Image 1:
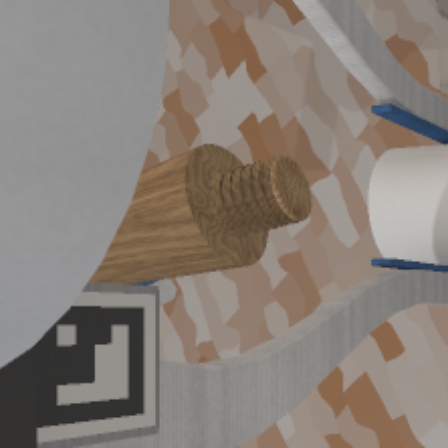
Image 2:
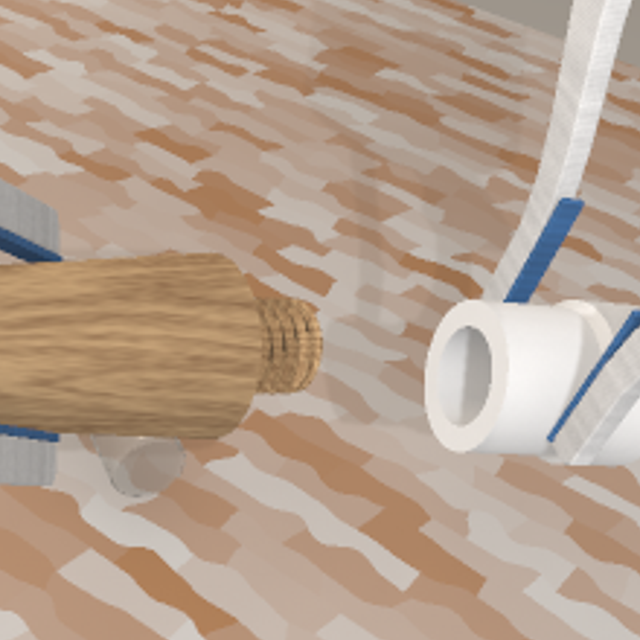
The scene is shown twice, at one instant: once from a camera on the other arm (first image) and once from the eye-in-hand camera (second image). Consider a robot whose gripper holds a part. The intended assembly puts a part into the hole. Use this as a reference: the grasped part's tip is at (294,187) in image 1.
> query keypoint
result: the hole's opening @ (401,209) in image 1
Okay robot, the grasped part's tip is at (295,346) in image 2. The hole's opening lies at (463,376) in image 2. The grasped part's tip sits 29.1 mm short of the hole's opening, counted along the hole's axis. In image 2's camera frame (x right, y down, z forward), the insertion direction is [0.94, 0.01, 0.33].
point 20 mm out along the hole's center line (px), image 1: (323,213)
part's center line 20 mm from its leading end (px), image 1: (219,208)
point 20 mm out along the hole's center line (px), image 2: (358,369)
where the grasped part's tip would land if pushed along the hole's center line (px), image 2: (447,357)
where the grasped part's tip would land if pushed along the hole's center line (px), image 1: (405,181)
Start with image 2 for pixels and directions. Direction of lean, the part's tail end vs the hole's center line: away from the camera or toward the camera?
toward
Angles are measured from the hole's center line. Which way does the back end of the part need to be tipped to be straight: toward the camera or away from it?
The back end needs to be tipped away from the camera.
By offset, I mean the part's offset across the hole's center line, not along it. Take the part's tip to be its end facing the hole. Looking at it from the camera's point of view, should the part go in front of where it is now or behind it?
front
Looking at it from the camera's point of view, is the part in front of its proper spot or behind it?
behind
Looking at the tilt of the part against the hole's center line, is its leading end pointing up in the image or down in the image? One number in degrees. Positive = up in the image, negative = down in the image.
4
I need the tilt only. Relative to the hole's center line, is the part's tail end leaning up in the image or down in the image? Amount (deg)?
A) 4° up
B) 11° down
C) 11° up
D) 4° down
D
